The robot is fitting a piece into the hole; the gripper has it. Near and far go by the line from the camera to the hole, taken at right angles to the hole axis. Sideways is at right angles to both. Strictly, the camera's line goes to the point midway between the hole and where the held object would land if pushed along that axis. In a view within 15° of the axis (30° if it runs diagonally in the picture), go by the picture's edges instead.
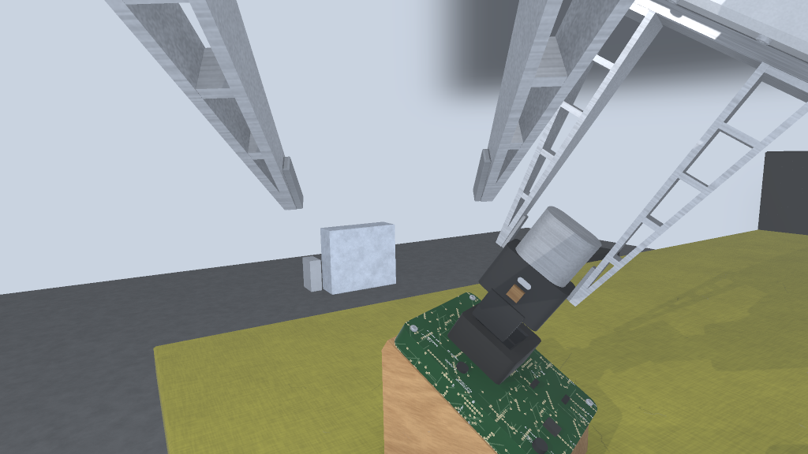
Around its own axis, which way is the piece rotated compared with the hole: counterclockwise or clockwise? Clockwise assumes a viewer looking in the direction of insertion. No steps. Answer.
Counterclockwise
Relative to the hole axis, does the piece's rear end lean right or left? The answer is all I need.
Right
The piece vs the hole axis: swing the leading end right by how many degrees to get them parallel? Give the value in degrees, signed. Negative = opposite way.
3
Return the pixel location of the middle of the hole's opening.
(502, 327)
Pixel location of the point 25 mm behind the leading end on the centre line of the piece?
(522, 288)
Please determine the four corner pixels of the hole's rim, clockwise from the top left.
(477, 319), (496, 307), (526, 335), (510, 348)
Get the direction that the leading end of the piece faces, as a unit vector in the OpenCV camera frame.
[-0.48, 0.76, 0.44]
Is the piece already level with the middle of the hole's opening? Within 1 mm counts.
Yes
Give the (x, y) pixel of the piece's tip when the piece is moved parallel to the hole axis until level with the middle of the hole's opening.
(493, 322)
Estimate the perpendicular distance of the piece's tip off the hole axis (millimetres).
5.7
